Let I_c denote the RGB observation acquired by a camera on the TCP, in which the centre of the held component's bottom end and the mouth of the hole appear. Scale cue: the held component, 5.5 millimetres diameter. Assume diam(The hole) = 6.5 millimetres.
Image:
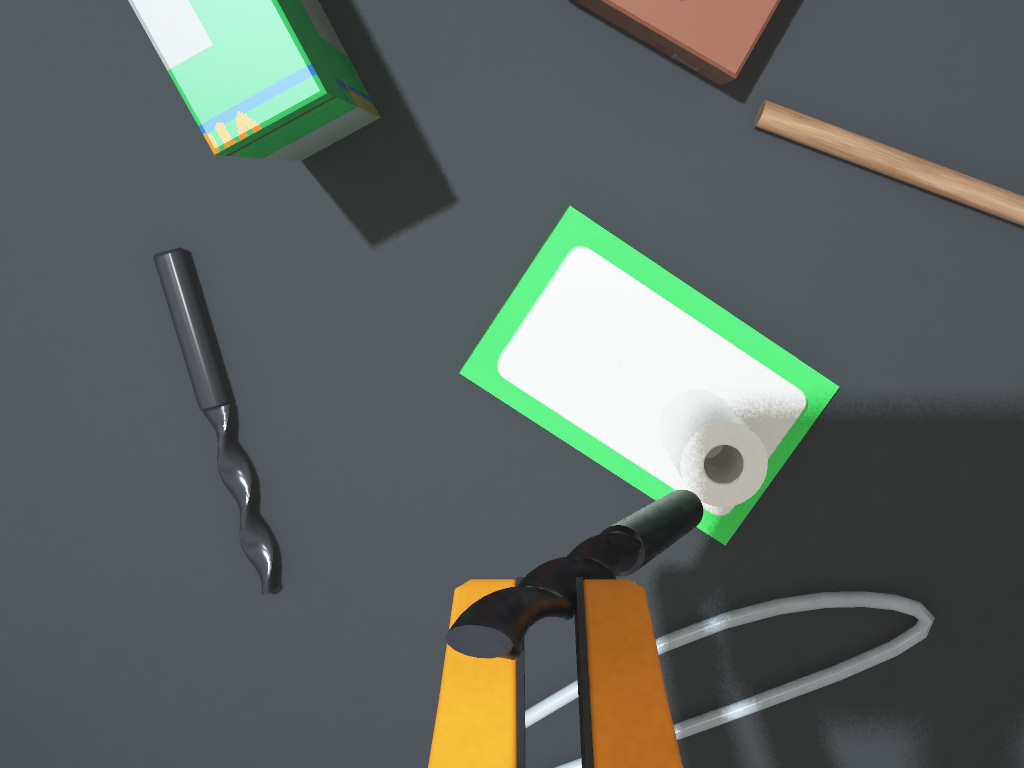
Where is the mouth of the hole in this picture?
[724, 464]
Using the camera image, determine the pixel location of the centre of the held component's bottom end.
[683, 509]
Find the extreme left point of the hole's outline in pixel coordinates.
[704, 464]
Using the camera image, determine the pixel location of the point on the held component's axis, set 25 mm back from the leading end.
[635, 540]
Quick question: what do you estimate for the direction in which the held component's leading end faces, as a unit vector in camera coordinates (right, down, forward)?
[0.35, -0.04, 0.94]
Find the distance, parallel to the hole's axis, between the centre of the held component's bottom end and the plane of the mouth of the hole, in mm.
36 mm
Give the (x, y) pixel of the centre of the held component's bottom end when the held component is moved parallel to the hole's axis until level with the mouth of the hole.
[651, 447]
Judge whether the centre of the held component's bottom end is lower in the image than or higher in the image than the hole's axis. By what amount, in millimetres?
3 mm higher
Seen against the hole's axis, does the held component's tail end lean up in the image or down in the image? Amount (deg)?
7° up
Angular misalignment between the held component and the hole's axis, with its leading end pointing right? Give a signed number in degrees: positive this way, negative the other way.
+20
